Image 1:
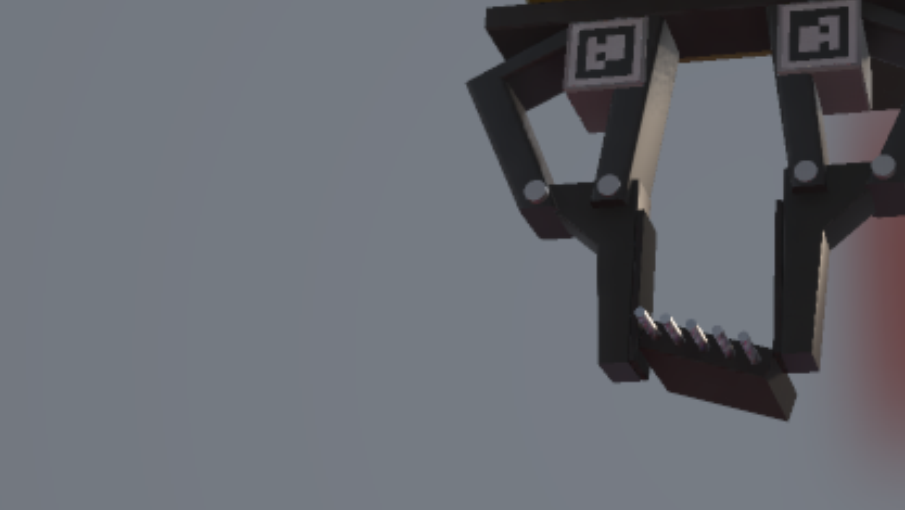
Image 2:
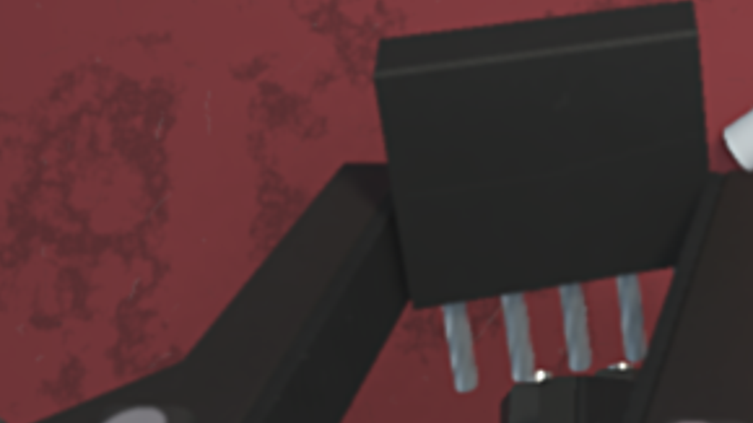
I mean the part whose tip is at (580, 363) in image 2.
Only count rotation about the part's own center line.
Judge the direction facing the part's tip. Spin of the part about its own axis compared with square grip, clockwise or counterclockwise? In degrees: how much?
clockwise, 17 degrees
